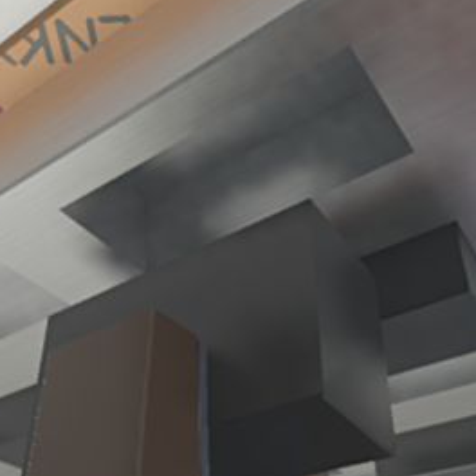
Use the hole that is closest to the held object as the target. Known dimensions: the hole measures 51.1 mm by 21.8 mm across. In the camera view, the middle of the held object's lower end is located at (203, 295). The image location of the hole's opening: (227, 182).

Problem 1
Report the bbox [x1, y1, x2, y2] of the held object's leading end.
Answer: [51, 198, 371, 364]

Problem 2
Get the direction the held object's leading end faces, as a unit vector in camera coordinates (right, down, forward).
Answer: [0.03, -0.86, 0.51]

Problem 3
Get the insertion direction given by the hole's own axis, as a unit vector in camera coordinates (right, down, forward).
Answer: [0.00, -0.88, 0.48]

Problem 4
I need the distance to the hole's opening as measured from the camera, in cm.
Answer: 10.9 cm

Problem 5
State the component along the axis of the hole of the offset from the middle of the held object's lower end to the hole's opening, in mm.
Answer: 11 mm

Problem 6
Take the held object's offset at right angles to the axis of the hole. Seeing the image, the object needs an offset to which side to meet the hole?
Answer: The right

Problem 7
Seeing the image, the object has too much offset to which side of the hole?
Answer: The left

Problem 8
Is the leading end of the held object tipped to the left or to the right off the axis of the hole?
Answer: Right

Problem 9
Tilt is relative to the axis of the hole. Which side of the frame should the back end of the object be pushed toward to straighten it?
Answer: Right

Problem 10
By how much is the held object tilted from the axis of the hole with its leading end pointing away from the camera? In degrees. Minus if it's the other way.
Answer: 2

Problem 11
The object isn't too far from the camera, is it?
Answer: Yes, it is.

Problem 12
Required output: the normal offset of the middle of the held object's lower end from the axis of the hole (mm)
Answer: 14 mm
